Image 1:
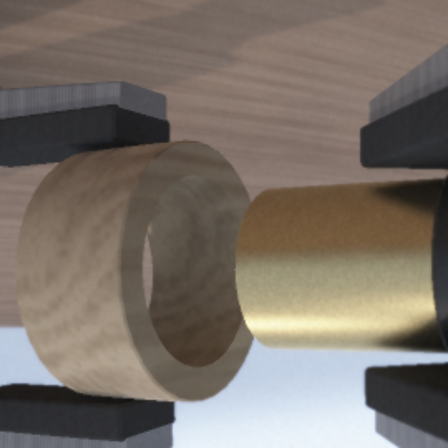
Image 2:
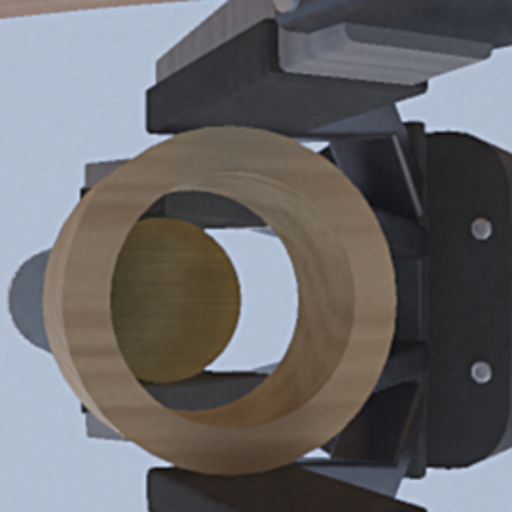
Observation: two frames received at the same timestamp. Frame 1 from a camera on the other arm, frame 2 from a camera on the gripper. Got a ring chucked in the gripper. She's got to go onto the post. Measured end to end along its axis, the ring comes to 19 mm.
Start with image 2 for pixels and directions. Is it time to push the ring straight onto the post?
Yes. It's lined up and straight, so slide it straight on.
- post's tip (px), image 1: (277, 268)
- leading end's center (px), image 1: (200, 271)
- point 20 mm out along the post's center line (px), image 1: (162, 271)
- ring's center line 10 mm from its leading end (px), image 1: (145, 272)
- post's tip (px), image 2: (162, 299)
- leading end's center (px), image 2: (193, 300)
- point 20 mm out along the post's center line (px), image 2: (198, 299)
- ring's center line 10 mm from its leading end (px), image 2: (214, 300)
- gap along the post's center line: 12.1 mm
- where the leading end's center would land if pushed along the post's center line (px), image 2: (172, 300)
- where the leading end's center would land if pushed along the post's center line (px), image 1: (272, 269)
